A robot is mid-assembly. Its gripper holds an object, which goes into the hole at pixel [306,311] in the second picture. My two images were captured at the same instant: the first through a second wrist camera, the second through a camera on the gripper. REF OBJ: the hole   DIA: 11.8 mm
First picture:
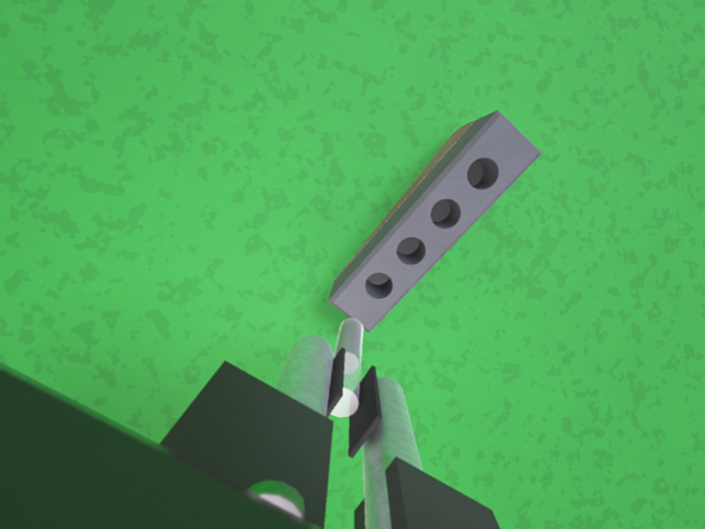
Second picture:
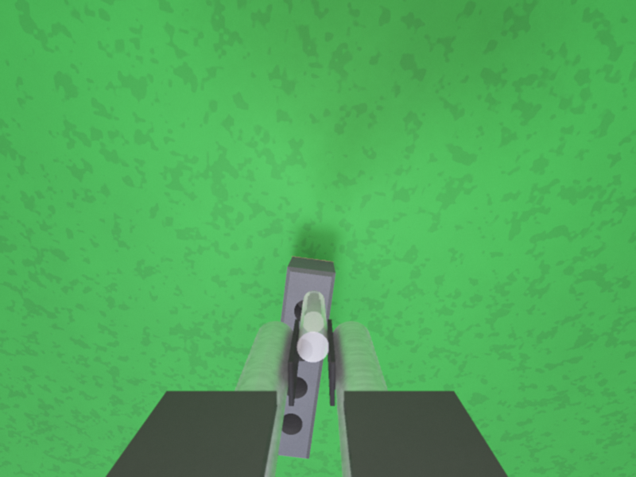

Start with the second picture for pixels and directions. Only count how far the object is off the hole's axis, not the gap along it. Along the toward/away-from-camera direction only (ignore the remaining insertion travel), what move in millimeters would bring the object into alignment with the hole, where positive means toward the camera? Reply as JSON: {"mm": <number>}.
{"mm": -13.1}
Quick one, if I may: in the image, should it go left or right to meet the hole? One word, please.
left
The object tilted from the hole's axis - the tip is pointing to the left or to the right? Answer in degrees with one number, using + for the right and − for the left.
-1
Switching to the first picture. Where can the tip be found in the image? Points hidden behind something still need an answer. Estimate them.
[351, 327]
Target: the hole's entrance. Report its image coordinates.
[378, 285]
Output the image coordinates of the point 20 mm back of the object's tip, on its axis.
[347, 357]
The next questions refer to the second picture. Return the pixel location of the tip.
[313, 300]
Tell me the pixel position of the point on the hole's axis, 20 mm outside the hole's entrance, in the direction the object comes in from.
[304, 328]
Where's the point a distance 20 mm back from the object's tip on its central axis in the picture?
[313, 318]
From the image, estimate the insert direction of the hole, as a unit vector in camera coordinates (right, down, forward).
[0.00, -0.11, 0.99]
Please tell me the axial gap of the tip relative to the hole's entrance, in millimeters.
21.8
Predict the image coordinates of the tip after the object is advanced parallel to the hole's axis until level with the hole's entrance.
[314, 285]
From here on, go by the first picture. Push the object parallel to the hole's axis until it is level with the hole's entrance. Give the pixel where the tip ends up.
[354, 304]
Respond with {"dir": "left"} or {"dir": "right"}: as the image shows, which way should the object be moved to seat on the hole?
{"dir": "right"}
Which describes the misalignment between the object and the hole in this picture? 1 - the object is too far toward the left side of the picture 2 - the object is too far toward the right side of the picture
1
